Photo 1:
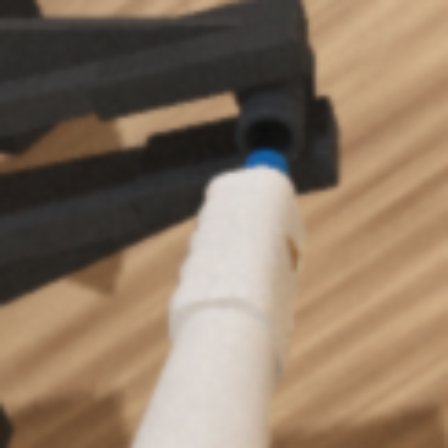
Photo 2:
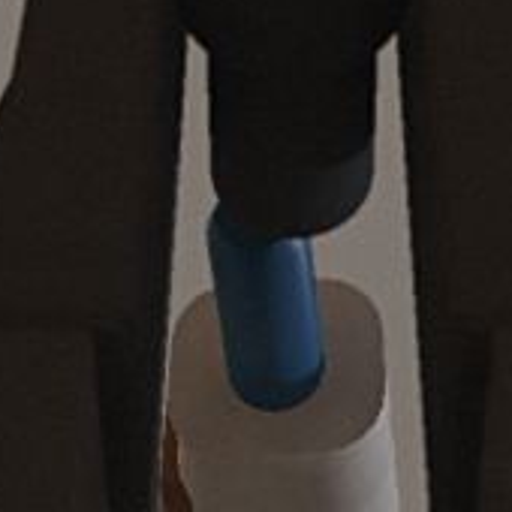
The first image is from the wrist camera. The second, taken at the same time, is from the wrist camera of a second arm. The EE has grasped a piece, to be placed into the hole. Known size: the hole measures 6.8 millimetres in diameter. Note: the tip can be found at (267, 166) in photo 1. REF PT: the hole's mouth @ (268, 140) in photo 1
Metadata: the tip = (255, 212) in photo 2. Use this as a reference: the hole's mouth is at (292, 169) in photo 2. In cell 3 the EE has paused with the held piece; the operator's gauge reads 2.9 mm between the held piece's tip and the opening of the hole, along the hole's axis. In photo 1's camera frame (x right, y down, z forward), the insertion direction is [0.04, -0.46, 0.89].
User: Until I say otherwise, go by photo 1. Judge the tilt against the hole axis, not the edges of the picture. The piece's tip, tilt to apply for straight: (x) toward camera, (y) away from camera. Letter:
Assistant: x

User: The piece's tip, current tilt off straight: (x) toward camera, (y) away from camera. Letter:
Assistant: y

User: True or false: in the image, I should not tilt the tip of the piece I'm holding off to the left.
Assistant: False

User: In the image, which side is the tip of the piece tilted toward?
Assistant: Right

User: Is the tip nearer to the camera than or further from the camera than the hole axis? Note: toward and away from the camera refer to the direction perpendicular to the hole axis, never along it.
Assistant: further
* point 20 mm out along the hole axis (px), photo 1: (260, 227)
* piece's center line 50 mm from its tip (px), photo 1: (207, 428)
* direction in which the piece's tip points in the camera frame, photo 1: [0.10, -0.39, 0.92]
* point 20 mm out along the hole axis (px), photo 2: (292, 384)
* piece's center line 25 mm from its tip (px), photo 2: (292, 482)
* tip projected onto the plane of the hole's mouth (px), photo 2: (254, 179)
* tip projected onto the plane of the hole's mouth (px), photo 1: (268, 154)
